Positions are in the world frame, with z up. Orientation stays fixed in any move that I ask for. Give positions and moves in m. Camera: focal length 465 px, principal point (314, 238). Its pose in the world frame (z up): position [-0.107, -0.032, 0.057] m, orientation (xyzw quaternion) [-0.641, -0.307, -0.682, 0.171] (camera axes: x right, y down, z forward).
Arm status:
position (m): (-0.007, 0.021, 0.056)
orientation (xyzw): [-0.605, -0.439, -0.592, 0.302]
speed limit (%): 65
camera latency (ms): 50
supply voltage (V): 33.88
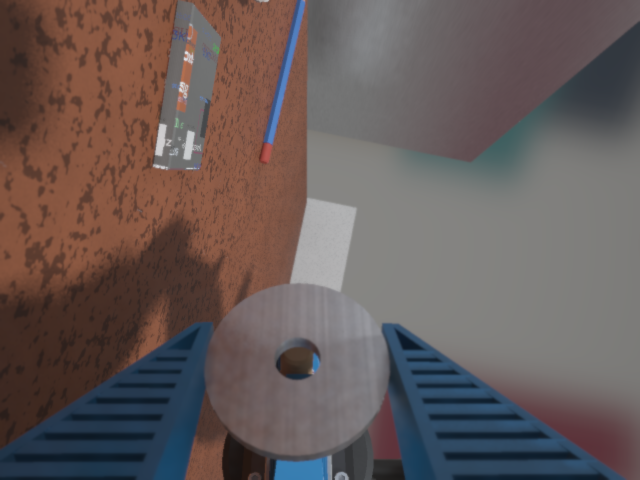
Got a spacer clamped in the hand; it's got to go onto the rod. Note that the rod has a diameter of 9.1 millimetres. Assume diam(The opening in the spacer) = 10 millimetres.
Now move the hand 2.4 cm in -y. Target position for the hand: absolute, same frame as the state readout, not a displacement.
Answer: (-0.007, -0.003, 0.056)
